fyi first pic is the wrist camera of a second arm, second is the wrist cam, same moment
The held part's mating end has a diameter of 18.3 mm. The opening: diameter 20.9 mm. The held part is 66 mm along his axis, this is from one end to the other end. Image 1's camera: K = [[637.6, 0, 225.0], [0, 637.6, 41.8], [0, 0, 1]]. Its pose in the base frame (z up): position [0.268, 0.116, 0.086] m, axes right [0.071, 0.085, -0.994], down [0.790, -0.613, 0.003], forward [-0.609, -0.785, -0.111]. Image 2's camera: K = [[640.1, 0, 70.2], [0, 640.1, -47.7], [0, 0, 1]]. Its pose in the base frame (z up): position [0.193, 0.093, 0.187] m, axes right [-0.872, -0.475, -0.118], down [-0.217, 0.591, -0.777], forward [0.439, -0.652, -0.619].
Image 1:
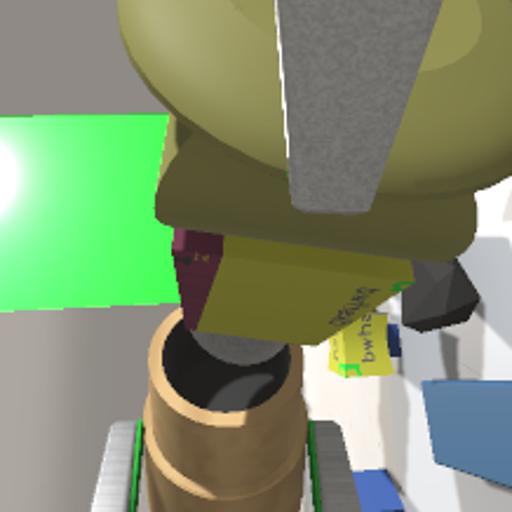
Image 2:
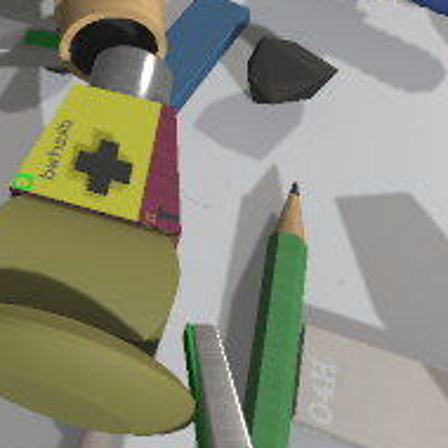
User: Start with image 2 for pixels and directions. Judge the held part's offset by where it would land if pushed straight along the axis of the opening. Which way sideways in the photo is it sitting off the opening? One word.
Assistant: right
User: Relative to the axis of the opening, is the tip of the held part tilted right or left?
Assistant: right
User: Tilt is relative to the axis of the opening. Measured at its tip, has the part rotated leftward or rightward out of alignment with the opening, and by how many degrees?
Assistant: Rightward, 17°
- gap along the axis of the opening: 4 mm
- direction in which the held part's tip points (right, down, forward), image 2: [0.27, -0.69, 0.67]
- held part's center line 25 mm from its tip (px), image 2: [109, 169]
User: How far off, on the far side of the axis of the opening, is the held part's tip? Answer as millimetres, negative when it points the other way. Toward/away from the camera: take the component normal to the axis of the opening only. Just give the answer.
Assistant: 3
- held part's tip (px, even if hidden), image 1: [238, 310]
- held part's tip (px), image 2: [133, 69]
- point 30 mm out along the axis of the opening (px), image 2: [122, 159]
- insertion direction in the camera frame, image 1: [-0.01, 0.92, 0.39]
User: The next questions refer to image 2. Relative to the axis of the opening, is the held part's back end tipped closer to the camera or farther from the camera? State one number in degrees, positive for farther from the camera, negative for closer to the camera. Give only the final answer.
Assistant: 7
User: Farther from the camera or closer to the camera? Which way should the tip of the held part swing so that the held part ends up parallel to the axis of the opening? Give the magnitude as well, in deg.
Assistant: 7° farther
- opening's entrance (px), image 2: [113, 50]
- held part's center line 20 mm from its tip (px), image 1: [261, 242]
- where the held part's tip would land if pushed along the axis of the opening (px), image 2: [132, 56]
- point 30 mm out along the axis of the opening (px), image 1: [227, 201]
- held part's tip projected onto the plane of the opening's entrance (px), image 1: [238, 330]
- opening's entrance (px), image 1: [226, 353]
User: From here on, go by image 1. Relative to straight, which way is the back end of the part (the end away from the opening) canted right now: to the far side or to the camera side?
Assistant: Camera side
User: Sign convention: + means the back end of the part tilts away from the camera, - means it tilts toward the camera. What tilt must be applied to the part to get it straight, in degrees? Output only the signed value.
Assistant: +16
